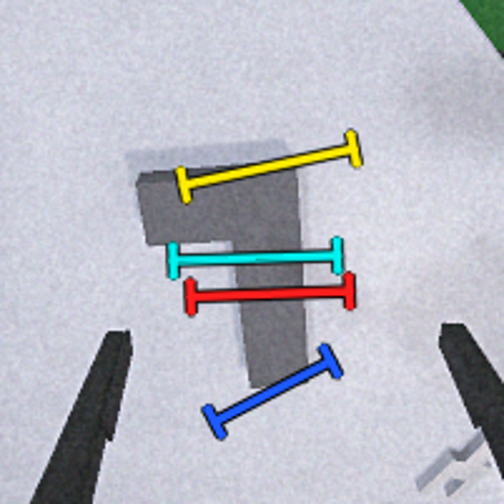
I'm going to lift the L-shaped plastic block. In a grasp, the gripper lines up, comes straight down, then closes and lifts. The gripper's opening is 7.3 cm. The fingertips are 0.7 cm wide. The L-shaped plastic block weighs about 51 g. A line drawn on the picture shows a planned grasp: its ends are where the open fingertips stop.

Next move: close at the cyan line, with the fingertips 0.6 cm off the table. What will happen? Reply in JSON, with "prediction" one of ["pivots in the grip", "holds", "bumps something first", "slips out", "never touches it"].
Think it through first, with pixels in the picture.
Open fingertips: (173, 260) and (337, 255)
Way in: clear.
The fingers overlap it by 0.7 cm from their tips.
Width at the pads: 2.9 cm
Once gripped, the pads press on it head-on.
Weight: about 51 g
Center of mass: (251, 268), 0.9 cm horizontally from the middle of where it's gripped
The pads can hold that.
Answer: {"prediction": "holds"}
